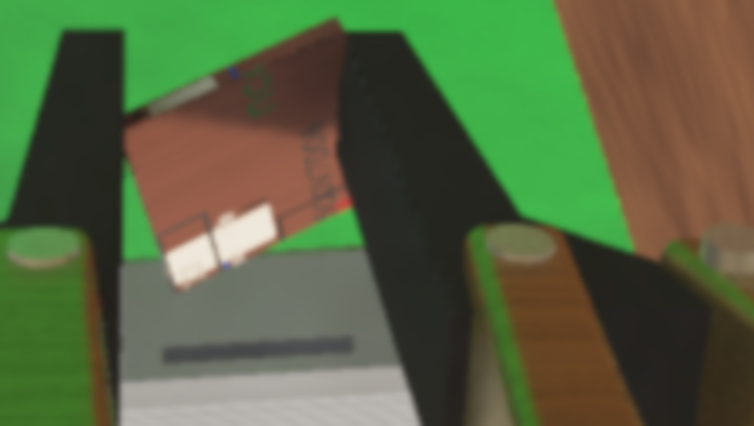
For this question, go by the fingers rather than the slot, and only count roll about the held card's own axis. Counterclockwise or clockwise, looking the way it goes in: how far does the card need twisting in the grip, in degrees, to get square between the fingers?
clockwise, 23 degrees
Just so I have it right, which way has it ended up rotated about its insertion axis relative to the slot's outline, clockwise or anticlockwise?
Anticlockwise
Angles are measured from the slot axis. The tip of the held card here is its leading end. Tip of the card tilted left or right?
Right
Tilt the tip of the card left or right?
Left
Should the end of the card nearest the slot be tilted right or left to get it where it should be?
left
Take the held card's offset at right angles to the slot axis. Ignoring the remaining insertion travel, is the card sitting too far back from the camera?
No.
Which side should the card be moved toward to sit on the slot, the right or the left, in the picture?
left
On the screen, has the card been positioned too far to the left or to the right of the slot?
It has been positioned too far to the right.
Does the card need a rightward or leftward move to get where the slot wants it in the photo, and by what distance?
Leftward, 1.6 mm
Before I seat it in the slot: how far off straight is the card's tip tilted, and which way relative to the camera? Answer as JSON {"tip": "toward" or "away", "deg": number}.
{"tip": "away", "deg": 3}
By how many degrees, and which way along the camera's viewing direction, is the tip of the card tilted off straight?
3° away from the camera
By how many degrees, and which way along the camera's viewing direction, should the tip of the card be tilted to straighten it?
3° toward the camera
